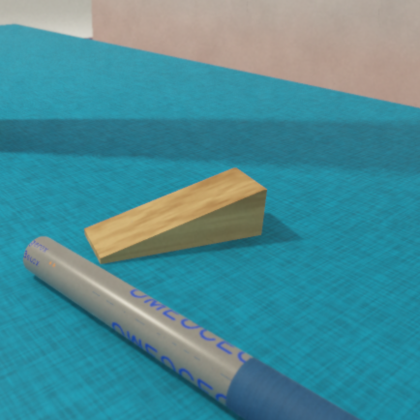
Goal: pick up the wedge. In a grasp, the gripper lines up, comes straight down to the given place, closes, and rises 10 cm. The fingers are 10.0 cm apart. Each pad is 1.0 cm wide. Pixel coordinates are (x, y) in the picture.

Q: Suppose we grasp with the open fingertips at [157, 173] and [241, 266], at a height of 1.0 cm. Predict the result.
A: It's held firmly, and lifts cleanly.
